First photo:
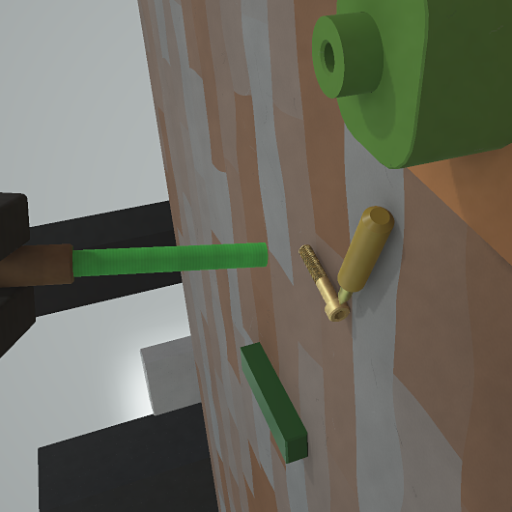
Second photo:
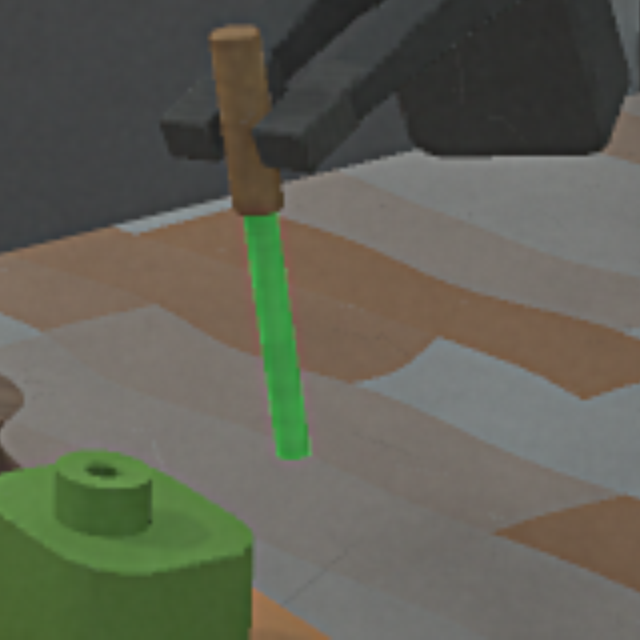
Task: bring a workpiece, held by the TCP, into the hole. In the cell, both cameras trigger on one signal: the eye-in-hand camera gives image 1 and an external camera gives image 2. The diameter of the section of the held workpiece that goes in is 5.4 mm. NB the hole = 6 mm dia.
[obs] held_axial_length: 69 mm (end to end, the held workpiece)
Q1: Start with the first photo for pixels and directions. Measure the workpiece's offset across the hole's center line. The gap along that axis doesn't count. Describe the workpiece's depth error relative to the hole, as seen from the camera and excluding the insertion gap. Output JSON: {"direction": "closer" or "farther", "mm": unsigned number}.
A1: {"direction": "farther", "mm": 14}
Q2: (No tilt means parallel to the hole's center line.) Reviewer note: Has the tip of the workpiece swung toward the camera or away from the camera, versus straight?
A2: The tip has swung 2° toward the camera.
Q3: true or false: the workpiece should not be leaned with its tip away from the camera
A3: false
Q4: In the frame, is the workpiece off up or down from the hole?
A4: down
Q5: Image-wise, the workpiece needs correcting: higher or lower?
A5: Higher
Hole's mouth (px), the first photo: [327, 57]
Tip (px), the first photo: [265, 254]
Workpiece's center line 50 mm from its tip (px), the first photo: [19, 266]
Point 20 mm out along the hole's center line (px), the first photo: [232, 70]
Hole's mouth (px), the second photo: [103, 469]
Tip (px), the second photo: [293, 453]
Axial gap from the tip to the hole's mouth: 17 mm
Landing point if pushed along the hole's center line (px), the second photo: [289, 555]
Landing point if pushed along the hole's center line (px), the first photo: [335, 238]
